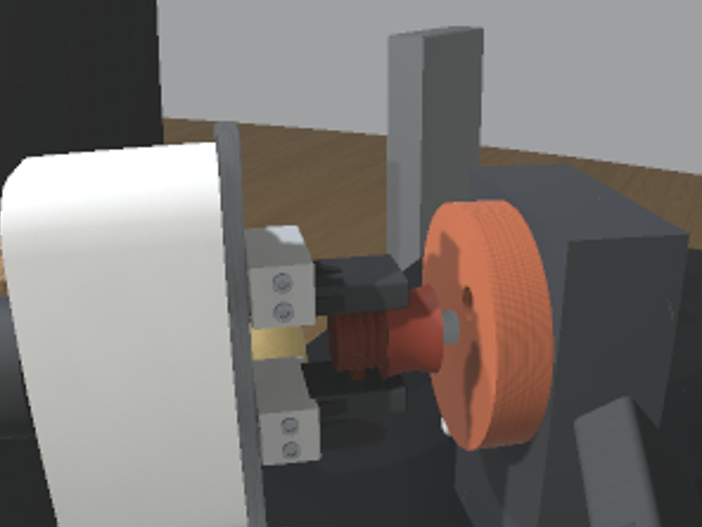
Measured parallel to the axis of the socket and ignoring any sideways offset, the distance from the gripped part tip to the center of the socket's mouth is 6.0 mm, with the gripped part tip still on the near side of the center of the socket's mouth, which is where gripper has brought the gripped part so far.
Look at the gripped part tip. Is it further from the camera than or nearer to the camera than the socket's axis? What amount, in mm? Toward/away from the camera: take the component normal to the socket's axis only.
Can't tell exactly from this view: somewhere between 5.0 mm nearer and 6.0 mm further. A closer look or another angle would help.
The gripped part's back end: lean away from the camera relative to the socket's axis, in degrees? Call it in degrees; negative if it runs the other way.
0.0
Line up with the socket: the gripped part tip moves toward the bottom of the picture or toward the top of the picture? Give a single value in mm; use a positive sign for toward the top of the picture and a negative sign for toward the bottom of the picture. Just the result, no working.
6.8
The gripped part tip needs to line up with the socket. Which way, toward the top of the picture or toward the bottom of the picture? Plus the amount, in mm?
up, 6.8 mm
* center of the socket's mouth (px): (468, 302)
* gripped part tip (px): (454, 326)
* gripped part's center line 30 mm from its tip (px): (355, 335)
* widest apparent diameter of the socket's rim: 35 px
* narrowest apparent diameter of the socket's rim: 10 px
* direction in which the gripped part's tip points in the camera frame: [0.97, -0.08, 0.21]
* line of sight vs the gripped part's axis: 73.5°
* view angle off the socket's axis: 72.5°
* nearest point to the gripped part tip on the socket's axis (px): (449, 304)
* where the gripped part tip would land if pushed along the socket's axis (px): (473, 324)
